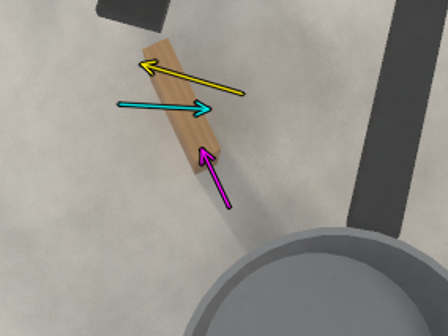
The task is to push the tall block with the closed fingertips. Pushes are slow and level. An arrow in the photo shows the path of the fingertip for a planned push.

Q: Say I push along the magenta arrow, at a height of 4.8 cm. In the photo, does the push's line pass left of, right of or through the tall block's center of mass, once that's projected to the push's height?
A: Through it

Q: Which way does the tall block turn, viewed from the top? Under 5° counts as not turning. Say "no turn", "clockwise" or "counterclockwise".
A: no turn
